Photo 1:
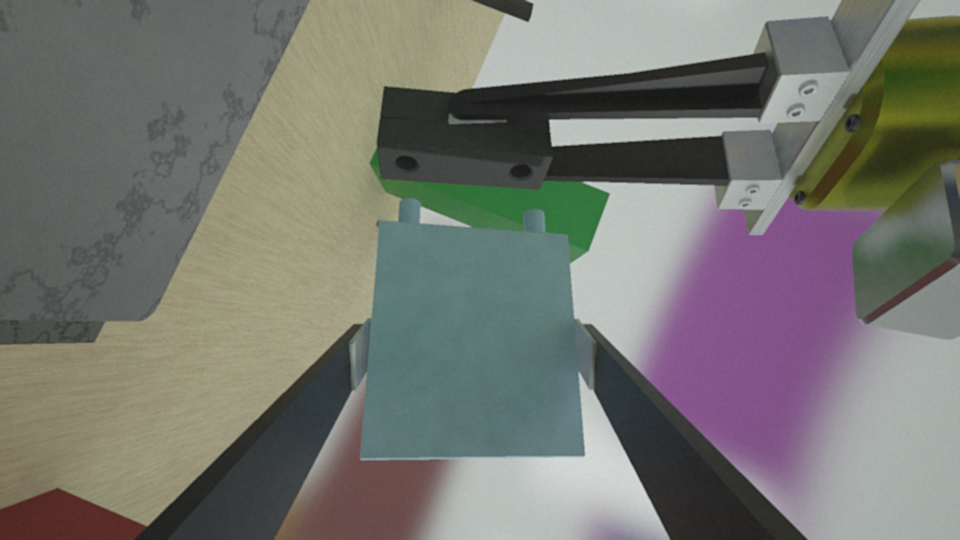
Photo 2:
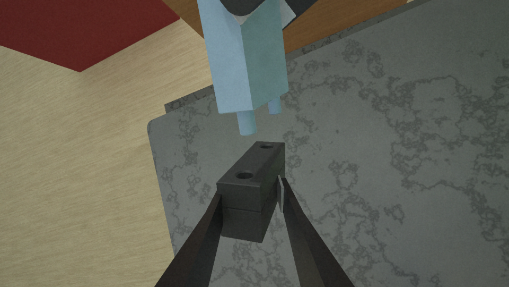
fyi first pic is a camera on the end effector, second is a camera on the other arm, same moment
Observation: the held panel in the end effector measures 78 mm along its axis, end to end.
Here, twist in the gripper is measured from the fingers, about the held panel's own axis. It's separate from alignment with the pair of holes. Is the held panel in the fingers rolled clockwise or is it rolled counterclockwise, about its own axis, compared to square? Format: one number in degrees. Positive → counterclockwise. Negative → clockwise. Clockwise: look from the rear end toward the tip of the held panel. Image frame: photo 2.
-9.5
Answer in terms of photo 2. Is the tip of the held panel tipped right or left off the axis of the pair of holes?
Right
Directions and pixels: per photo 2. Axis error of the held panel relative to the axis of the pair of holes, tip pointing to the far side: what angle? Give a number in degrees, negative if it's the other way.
-1.0
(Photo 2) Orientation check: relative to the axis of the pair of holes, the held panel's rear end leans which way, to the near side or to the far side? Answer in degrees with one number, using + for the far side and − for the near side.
+1.0
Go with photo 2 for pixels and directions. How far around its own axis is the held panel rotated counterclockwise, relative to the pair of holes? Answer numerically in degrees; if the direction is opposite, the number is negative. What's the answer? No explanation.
-3.7
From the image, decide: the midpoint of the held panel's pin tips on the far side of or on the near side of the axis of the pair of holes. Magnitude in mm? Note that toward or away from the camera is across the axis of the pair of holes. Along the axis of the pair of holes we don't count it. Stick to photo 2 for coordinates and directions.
Near side, 4.2 mm
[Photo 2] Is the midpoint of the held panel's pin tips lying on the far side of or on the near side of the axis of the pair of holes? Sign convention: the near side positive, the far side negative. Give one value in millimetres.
+4.2
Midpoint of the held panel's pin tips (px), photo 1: (473, 207)
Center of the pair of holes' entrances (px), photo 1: (464, 168)
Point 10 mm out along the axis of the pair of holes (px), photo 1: (463, 190)
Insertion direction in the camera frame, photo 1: [0.00, -0.89, 0.46]
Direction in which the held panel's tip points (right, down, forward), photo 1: [0.00, -0.94, 0.35]
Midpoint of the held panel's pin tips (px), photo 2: (264, 122)
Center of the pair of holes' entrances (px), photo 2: (257, 158)
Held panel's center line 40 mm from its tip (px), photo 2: (252, 35)
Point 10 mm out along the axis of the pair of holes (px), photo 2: (256, 140)
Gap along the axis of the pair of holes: 20.5 mm
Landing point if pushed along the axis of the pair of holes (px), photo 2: (265, 160)
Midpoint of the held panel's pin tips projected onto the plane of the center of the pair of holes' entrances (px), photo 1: (473, 160)
